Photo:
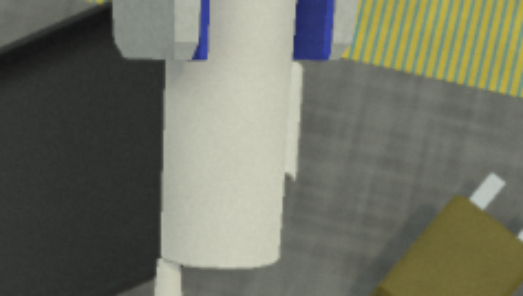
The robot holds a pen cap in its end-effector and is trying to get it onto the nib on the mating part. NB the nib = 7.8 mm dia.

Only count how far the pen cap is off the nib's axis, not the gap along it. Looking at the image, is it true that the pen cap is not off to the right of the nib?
No
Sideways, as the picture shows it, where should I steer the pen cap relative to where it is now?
Further left
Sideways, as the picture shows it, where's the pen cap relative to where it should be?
Too far right
